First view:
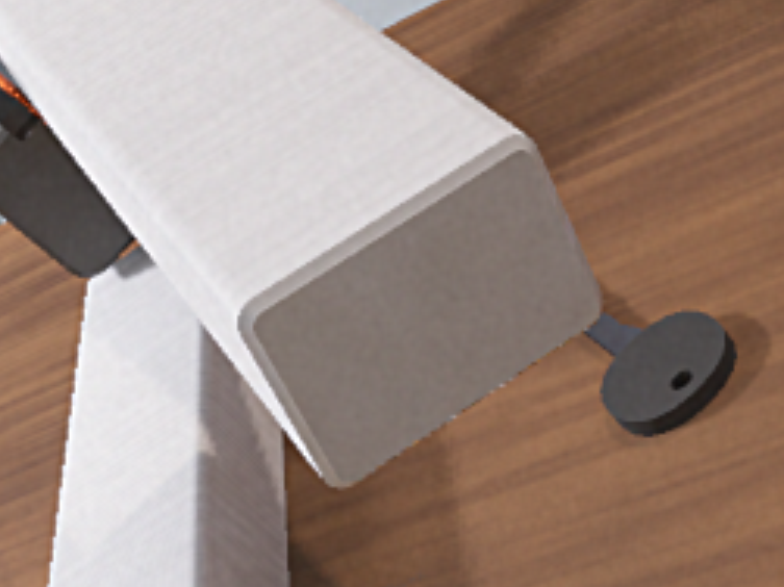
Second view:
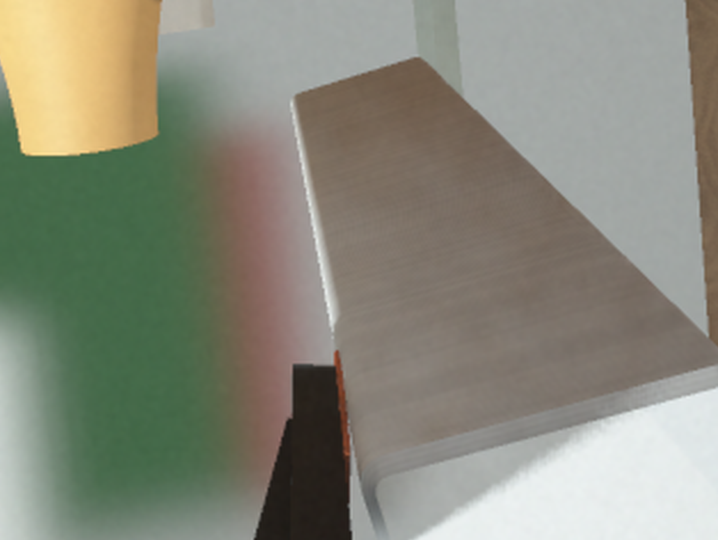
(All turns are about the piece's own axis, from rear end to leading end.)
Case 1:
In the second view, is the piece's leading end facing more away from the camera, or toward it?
away
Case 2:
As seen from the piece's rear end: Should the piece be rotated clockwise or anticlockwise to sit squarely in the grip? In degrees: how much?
clockwise, 19°
